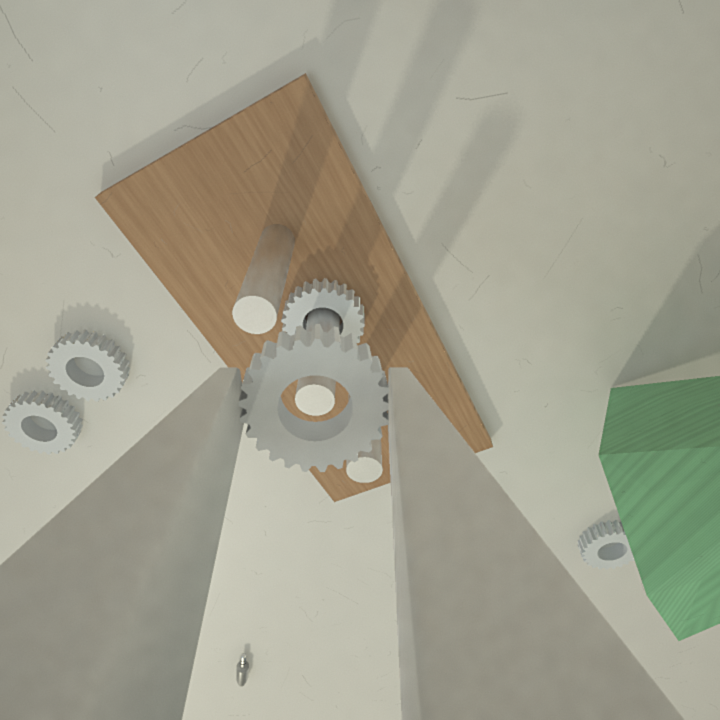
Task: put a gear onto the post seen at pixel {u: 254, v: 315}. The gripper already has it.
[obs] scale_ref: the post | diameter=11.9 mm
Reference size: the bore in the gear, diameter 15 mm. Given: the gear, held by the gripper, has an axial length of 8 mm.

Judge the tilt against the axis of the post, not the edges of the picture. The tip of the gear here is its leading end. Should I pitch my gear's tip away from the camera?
No.
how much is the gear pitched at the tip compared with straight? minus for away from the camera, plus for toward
-11.1°
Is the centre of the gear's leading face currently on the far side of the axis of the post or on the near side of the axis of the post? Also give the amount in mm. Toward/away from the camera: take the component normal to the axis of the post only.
8.7 mm to the near side
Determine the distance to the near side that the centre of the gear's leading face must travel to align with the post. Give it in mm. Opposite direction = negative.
-8.7
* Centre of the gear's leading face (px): (315, 391)
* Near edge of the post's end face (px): (257, 296)
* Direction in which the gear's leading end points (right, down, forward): [-0.06, -0.41, 0.91]
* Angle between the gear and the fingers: 11.0°
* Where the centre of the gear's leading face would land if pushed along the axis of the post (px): (325, 302)
